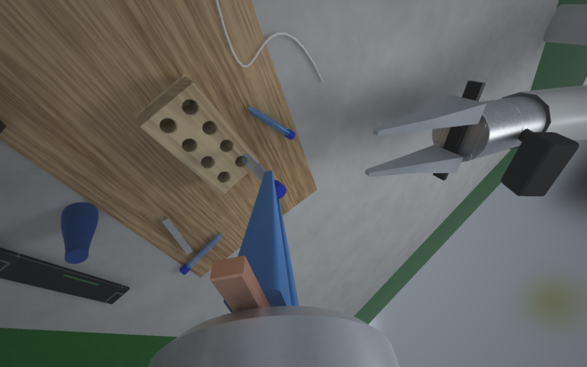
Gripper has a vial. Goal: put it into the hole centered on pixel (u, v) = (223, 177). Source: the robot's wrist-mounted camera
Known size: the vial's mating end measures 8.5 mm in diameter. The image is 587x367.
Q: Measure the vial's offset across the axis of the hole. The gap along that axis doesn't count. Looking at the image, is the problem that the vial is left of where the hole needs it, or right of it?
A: It's right of it.

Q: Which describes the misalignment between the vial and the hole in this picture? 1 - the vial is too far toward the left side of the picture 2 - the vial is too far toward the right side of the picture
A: 2

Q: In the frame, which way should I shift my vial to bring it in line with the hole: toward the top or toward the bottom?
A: bottom

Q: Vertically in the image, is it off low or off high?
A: High
